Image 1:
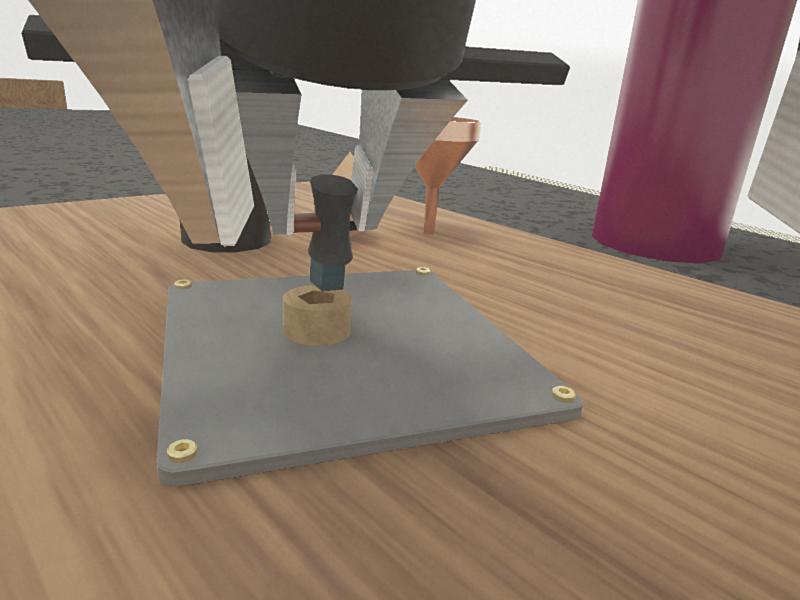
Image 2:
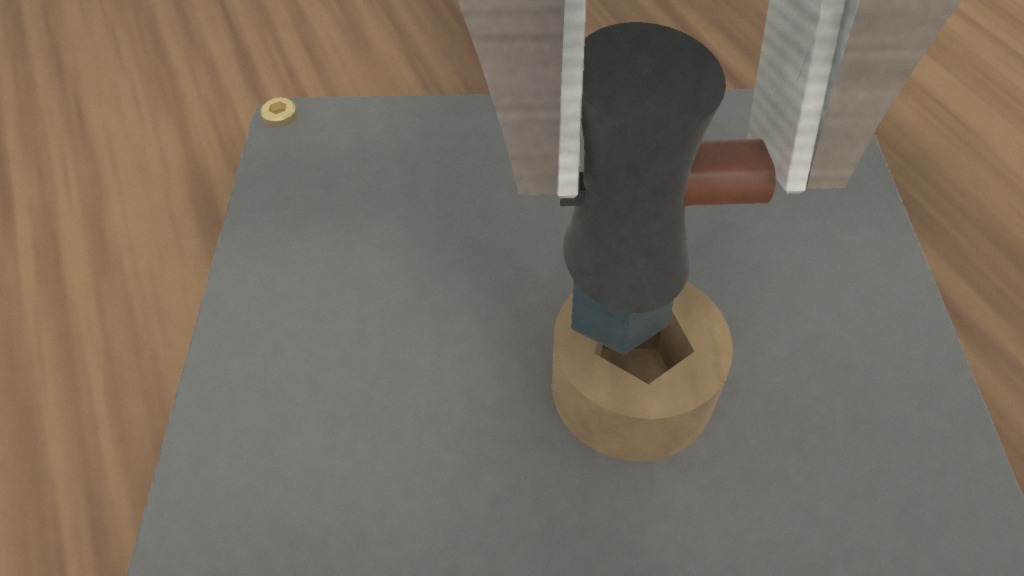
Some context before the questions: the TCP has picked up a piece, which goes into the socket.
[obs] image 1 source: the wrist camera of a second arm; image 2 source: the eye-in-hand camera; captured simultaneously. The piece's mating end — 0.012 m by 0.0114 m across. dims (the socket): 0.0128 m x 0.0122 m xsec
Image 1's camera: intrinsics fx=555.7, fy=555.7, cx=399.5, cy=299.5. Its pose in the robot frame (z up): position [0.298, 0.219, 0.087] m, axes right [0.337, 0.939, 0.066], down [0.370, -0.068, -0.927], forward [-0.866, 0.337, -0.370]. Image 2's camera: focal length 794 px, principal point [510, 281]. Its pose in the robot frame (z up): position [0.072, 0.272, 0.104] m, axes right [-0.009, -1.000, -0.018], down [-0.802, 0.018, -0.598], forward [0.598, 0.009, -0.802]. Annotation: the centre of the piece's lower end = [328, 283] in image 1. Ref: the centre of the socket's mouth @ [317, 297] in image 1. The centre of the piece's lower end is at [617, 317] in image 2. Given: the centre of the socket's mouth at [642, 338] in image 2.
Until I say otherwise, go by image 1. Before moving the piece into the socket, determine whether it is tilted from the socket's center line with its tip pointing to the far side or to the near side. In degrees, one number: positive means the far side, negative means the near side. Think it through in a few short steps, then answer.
If it were straight, the piece would be seen about 70° from end-on
It's seen about 61° from end-on
Its tail end leans 70 - 61 = 9° to the near side, so its tip points to the far side
Final answer: +9
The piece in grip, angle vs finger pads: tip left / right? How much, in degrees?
1° left
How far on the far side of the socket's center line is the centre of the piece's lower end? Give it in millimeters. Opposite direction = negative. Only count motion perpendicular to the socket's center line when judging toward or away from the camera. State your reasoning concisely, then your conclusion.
Image 1: tip at [328, 283], socket at [317, 297]
Image 2: tip at [617, 317], socket at [642, 338]
Let g be the gap along the axis, d the offset away from image 1's camera, and s the offset to the right in image 1
s ≈ 3.6 mm
In image 1 it looks 4.7 mm out along the axis: 0.93 g + 0.37 d = 4.7
In image 2 it looks 1.9 mm out along the axis: 0.55 g - 0.83 d - 0.05 s = 1.9
Solving: g = 4.8 mm, d = 0.7 mm
Final answer: +0.7
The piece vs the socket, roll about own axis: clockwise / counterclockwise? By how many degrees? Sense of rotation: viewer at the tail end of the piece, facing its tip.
1° counterclockwise
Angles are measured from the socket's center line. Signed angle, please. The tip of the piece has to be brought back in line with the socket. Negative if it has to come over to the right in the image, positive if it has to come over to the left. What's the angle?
-2°
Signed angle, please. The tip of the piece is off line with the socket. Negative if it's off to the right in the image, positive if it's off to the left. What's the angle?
2°
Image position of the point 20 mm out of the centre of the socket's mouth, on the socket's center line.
[318, 239]
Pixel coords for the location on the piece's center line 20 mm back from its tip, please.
[331, 227]
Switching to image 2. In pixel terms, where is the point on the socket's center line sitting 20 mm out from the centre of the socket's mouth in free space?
[663, 239]
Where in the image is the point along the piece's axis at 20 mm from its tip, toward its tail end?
[632, 190]
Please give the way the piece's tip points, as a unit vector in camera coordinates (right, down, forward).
[0.02, 0.71, 0.71]
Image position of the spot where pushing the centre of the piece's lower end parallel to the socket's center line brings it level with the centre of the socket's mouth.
[614, 338]
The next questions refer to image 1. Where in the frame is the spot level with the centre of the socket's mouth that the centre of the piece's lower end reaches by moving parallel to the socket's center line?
[328, 296]
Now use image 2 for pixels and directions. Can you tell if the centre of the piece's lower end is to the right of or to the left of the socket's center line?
left
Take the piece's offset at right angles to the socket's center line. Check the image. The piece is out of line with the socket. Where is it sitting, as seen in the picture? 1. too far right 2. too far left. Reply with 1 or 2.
2
